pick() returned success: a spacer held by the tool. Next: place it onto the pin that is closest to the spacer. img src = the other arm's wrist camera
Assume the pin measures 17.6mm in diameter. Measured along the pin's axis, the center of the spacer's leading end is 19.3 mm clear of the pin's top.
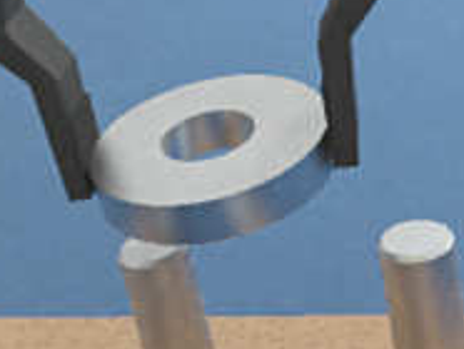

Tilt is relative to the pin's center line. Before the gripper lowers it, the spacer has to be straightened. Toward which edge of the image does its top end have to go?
Right
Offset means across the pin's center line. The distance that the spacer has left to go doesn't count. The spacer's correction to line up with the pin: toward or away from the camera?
Away
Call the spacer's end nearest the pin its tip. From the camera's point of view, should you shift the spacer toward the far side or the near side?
The far side
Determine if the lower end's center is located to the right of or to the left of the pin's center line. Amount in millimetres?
Right, 19 mm
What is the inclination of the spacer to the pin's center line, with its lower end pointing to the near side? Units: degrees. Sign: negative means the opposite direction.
-4
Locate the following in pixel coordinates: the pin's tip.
(152, 244)
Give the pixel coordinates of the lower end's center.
(218, 173)
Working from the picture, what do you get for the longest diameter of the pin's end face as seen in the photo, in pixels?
63 px
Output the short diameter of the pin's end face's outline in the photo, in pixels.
30 px
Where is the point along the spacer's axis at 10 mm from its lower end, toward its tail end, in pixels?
(208, 136)
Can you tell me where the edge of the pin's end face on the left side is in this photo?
(121, 252)
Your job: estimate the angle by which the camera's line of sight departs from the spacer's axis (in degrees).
60°
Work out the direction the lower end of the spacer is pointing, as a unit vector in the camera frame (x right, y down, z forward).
[0.21, 0.86, 0.46]
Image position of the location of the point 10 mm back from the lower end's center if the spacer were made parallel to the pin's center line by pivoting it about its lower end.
(209, 134)
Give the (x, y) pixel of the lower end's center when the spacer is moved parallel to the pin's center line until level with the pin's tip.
(234, 246)
